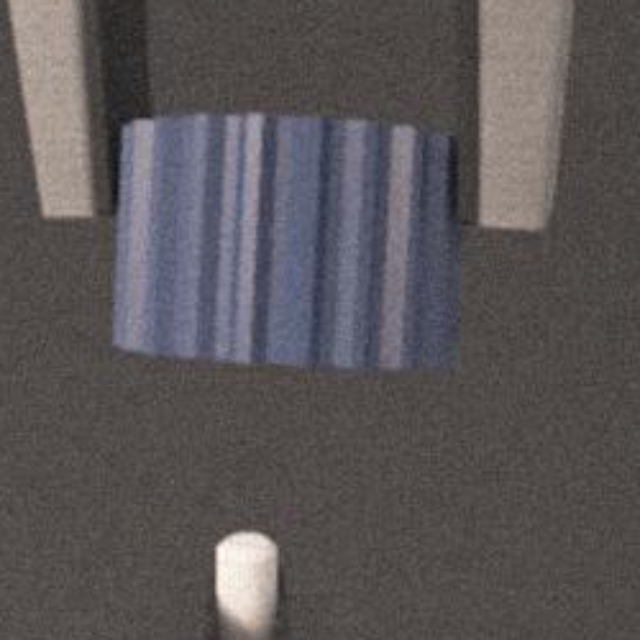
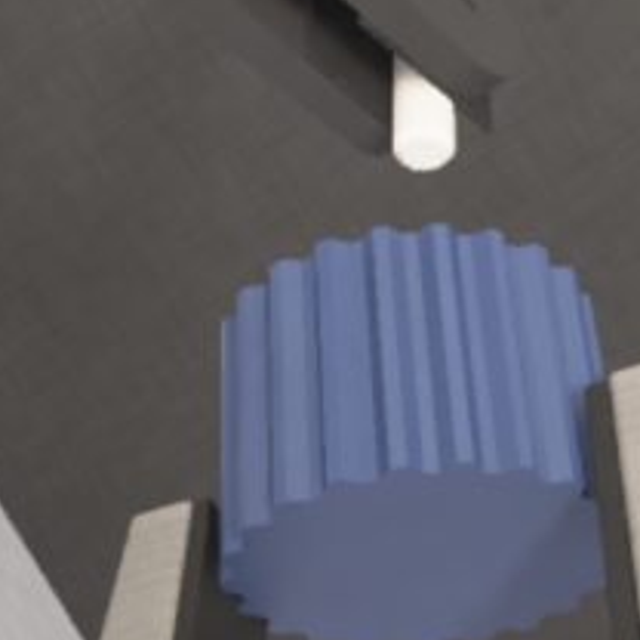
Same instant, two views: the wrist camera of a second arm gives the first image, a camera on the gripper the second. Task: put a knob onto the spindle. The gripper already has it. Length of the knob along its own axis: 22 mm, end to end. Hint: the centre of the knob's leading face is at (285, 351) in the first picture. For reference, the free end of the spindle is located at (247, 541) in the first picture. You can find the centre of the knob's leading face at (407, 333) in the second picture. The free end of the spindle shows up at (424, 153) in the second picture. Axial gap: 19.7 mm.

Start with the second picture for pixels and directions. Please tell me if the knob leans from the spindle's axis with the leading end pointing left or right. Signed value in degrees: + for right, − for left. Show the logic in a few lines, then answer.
Leading end at (407, 333)
20 mm back along its center line: (425, 546)
If it were straight, that would be at (408, 525)
The difference has a component of 17.5 px right
At about 12.11 px/mm, that's 17.5 / 12.11 = 1.4 mm
Its rear end leans asin(1.4 / 20) = 4° that way, so its leading end points left
Answer: -4
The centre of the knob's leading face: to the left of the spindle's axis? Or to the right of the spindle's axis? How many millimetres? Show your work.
Leading end at (407, 333), spindle at (424, 153)
Gap along the axis ≈ 19.7 mm
Pushed straight on, it lands at (406, 181)
Its miss has a component of 17.6 px left
Scale that way ≈ 9.89 px/mm
Offset = 17.6 / 9.89 = 1.8 mm
Answer: 1.8 mm left
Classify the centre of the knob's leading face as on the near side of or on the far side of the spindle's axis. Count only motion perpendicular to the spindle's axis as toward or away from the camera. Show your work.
The second picture: leading end at (407, 333), spindle at (424, 153)
The first picture: leading end at (285, 351), spindle at (247, 541)
Let g be the gap along the axis, d the offset away from the second picture's camera, and s the offset to the right in the second picture
s ≈ -1.8 mm
In the second picture it looks 16.2 mm out along the axis: 0.68 g + 0.73 d + 0.01 s = 16.2
In the first picture it looks 18.8 mm out along the axis: 0.92 g + 0.3 d + 0.25 s = 18.8
Solving: g = 19.6 mm, d = 3.9 mm
Answer: far side
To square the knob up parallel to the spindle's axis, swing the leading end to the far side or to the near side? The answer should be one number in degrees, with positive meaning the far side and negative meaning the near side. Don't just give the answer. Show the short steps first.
If it were straight, the knob would be seen about 49° from end-on
It's seen about 59° from end-on
Its rear end leans 59 - 49 = 10° to the far side, so its leading end points to the near side
Answer: 10
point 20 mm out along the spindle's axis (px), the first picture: (247, 353)
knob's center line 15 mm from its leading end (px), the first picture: (293, 201)
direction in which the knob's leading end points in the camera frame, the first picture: [-0.05, 0.98, 0.18]
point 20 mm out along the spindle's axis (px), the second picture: (426, 307)
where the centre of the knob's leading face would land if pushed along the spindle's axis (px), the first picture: (283, 534)
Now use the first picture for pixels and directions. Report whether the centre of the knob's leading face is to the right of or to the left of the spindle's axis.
right
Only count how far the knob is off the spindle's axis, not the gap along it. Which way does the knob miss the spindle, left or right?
right
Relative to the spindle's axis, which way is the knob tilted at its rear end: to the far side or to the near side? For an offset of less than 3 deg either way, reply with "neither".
far side
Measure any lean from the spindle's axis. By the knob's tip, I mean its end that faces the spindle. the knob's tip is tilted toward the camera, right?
yes
